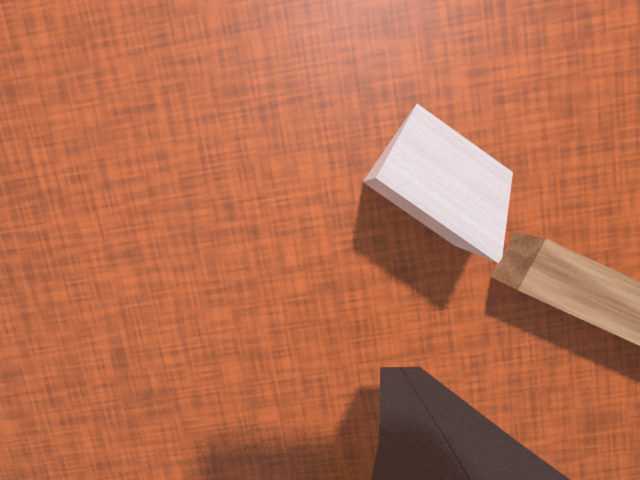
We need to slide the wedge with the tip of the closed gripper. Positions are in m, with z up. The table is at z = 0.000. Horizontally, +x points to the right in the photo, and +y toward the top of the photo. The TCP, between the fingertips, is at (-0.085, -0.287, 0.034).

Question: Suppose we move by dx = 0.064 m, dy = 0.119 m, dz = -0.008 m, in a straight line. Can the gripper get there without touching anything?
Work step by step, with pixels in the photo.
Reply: Path of the gripper's tip: (399, 375) to (596, 33)
Height above the table: 0.034 m to 0.026 m
After 0.045 m, a finger hits the wedge at (493, 258).
Answer: No

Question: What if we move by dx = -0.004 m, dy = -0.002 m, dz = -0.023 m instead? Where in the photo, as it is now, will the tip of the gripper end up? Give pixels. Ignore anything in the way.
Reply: (378, 350)

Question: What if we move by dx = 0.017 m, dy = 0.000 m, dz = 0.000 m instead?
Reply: (446, 375)
